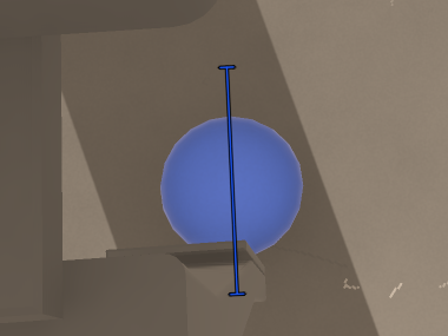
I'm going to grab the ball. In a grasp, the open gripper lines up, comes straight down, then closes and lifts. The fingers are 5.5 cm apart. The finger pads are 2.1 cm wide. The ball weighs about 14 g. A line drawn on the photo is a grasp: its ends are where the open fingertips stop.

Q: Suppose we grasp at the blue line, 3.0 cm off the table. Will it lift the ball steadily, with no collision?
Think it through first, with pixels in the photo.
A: Open fingertips: (226, 67) and (237, 294)
Way in: clear.
The fingers overlap it by 0.5 cm from their tips.
They meet a corner or a slope.
That's too steep for friction to hold.
Answer: No.
